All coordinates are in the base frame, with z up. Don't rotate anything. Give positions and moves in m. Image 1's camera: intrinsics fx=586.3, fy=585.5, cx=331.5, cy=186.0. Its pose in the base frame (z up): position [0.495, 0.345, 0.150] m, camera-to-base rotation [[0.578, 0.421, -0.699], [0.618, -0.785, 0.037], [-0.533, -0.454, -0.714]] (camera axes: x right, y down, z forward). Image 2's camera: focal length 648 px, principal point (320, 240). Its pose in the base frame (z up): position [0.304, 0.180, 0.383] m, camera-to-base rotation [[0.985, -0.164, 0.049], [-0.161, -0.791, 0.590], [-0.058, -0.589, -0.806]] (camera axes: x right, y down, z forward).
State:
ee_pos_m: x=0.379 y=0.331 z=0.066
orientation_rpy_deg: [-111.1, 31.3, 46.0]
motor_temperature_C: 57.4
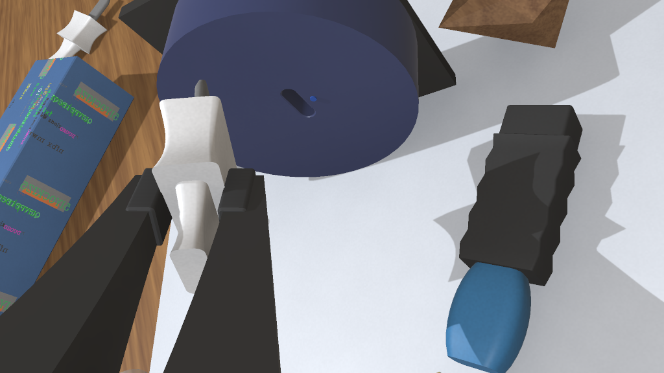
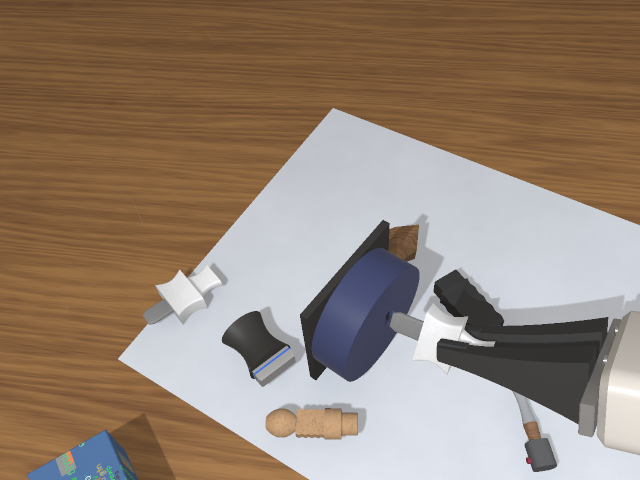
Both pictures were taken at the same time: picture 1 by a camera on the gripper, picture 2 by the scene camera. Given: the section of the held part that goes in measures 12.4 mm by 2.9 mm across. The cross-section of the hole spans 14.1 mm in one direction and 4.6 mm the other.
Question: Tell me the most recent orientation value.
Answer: [-111.1, 31.3, 46.0]
